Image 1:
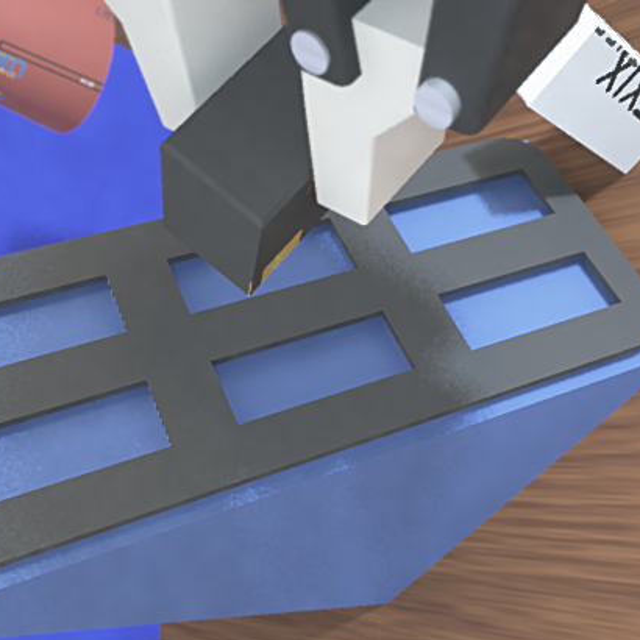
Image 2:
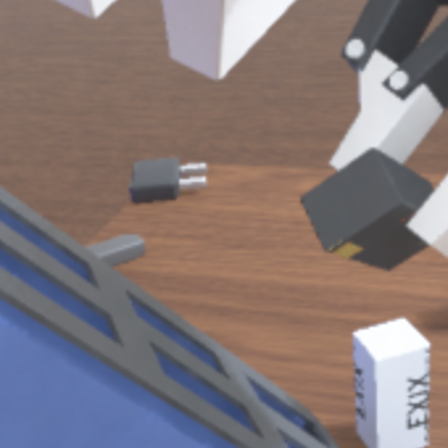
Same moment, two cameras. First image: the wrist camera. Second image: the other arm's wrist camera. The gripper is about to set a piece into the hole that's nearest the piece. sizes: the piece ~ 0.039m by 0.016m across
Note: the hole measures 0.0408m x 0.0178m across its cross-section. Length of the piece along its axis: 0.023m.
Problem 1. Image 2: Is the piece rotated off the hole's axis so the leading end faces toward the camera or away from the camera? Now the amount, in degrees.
Away, 17 degrees
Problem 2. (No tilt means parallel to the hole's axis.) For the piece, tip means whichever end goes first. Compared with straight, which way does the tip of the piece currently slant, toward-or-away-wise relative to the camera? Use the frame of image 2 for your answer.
Away from the camera
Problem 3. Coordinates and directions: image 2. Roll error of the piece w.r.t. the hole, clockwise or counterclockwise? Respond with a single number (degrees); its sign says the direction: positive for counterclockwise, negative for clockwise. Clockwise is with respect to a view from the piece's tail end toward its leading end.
31
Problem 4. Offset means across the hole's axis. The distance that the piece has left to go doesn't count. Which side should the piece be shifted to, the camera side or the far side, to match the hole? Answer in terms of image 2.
The far side, 9.0 mm.
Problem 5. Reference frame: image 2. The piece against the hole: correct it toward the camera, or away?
away
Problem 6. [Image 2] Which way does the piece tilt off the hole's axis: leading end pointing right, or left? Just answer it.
Left
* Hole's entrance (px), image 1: (314, 364)
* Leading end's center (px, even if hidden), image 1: (288, 177)
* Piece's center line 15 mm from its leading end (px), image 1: (301, 121)
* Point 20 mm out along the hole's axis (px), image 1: (314, 302)
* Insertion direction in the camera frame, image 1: [-0.09, 0.51, 0.85]
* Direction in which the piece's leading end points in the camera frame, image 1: [-0.25, 0.19, 0.95]
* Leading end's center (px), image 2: (345, 238)
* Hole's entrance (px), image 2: (208, 391)
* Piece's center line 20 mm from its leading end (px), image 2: (408, 196)
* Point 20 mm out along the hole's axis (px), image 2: (256, 340)
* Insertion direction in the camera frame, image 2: [-0.68, 0.71, 0.14]
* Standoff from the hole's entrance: 57.7 mm
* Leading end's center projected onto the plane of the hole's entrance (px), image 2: (198, 392)
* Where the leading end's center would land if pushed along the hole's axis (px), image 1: (295, 395)
